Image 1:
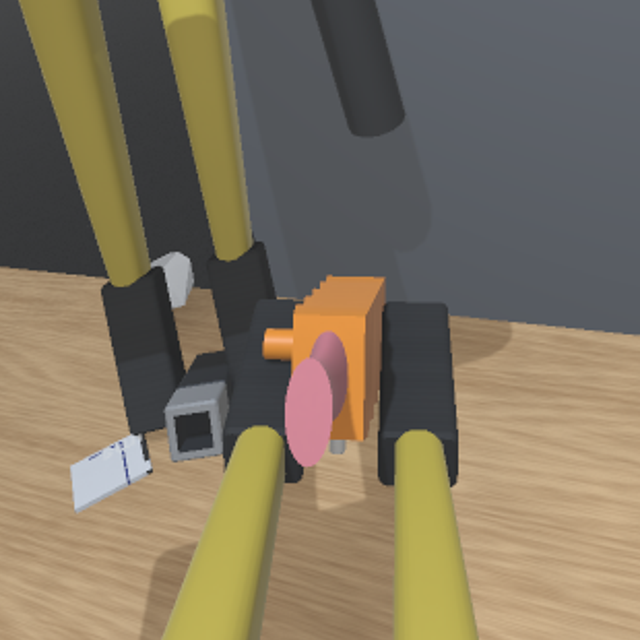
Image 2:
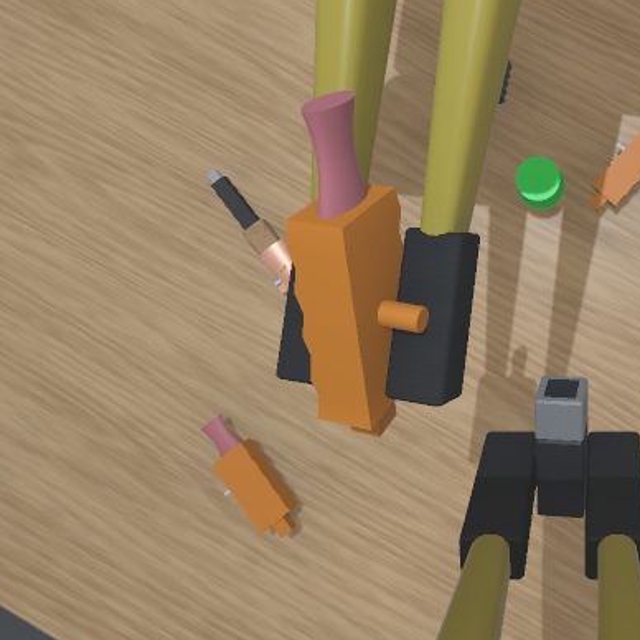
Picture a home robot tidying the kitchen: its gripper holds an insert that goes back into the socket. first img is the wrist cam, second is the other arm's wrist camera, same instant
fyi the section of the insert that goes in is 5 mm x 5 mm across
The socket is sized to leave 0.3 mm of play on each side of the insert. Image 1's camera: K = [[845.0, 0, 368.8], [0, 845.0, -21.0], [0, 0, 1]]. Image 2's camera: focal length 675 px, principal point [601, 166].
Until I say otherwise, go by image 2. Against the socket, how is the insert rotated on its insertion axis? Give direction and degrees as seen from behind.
Clockwise 9°
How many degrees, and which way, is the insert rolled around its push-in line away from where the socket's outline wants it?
9° clockwise.
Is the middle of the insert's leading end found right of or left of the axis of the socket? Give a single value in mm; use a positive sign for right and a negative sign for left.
-31.2
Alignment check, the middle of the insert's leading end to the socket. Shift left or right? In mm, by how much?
right, 31.2 mm
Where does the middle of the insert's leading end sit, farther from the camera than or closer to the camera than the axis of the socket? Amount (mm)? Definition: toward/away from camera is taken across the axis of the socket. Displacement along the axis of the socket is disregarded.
closer, 4.6 mm
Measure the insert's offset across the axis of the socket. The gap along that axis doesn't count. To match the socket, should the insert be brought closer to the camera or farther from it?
Farther
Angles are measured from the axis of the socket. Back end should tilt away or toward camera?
away
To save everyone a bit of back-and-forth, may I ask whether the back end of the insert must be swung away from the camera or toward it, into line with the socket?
Away
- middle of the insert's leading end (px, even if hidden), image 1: [358, 318]
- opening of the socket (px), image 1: [193, 432]
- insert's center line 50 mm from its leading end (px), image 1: [315, 400]
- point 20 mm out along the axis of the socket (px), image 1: [160, 500]
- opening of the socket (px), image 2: [561, 388]
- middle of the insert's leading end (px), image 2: [374, 423]
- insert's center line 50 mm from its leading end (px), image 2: [333, 132]
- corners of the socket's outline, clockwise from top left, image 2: [548, 378], [579, 380], [575, 398], [543, 396]
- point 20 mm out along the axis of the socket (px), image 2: [560, 283]
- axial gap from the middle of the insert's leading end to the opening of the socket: 0.6 mm
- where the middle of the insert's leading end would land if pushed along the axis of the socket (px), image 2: [375, 426]
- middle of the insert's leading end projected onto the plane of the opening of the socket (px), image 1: [358, 317]
